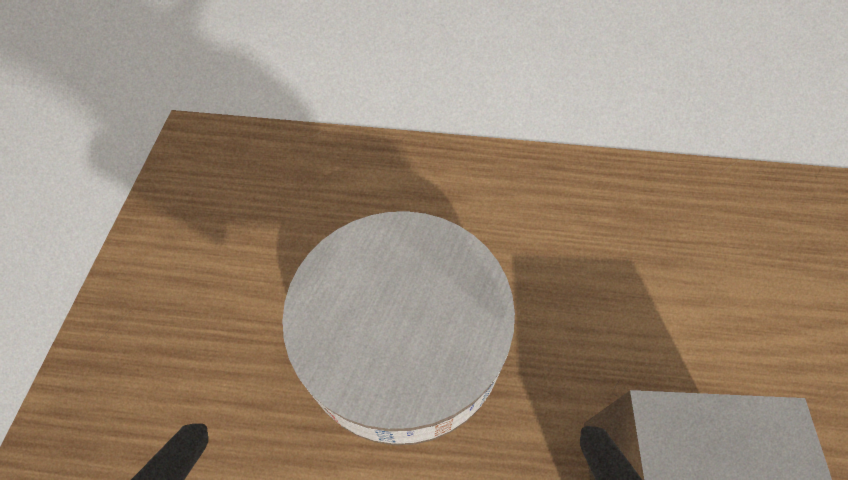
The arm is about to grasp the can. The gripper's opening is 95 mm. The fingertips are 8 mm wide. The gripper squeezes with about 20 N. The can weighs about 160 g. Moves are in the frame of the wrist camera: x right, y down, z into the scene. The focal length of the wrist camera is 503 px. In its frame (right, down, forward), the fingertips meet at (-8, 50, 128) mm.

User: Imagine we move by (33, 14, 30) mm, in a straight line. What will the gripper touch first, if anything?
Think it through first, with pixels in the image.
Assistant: Path of the gripper's tip: (393, 435) to (505, 443)
Height above the table: 71 mm to 38 mm
After 25 mm, a finger hits the steel cube at (640, 452).
Answer: The steel cube

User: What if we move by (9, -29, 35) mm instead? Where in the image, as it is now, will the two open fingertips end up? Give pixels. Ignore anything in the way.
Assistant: (282, 304) and (574, 305)

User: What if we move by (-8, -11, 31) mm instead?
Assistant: (225, 361) and (525, 362)

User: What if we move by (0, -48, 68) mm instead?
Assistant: (282, 243) and (525, 244)

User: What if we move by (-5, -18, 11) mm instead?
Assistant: (208, 353) and (551, 355)

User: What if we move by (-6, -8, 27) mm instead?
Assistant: (225, 373) and (532, 375)

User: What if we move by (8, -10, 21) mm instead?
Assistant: (264, 374) and (584, 377)
